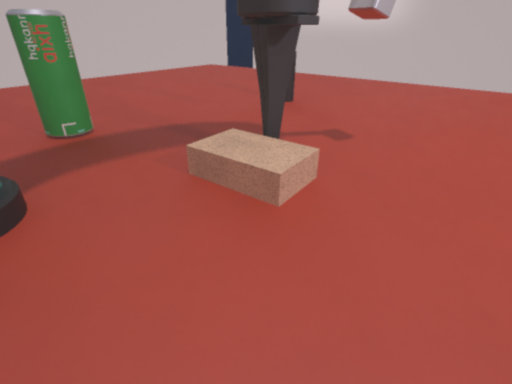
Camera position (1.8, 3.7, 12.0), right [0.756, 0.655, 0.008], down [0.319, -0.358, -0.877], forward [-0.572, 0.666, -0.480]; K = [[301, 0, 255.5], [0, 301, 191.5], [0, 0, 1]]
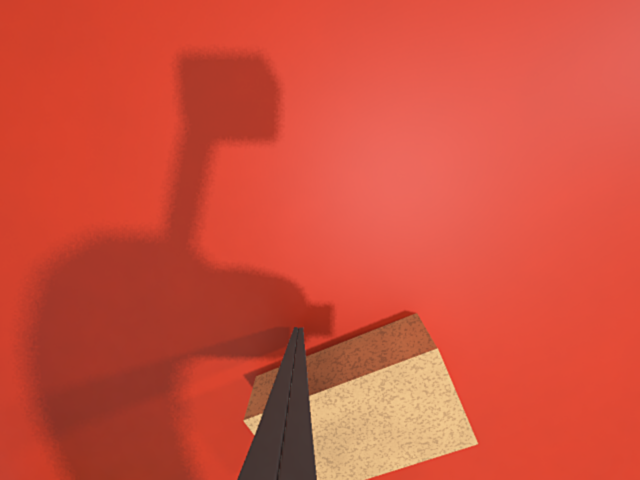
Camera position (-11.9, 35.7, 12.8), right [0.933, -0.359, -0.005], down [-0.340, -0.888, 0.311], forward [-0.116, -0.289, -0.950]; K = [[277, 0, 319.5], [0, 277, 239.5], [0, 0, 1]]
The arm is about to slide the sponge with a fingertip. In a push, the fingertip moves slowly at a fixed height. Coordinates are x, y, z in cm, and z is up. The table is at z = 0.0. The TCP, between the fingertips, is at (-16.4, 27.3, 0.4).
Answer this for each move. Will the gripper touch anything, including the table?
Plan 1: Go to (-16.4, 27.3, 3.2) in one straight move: No
